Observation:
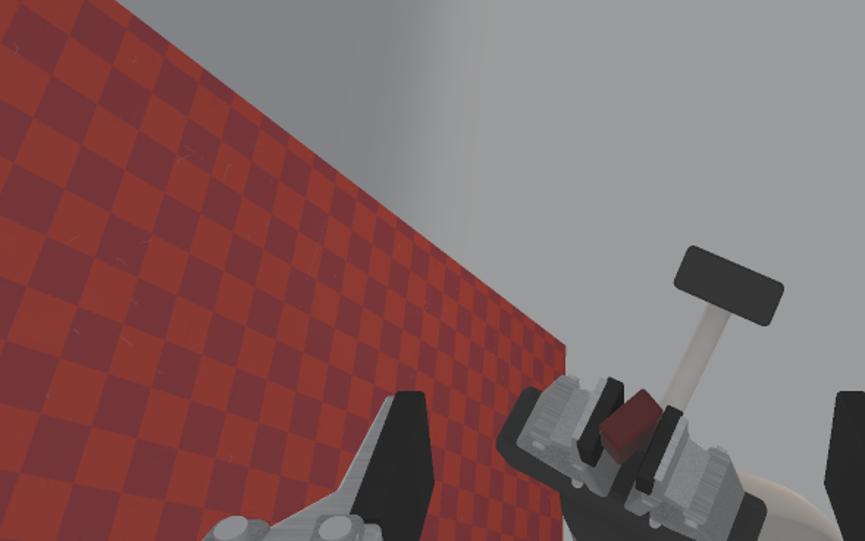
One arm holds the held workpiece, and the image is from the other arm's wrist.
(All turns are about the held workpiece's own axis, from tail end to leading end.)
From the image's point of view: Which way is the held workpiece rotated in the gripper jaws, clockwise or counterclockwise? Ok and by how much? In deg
clockwise, 24°
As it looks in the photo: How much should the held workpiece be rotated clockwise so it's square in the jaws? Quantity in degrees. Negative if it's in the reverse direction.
-24
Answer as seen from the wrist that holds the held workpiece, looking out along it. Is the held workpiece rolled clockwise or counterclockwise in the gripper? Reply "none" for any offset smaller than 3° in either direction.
counterclockwise
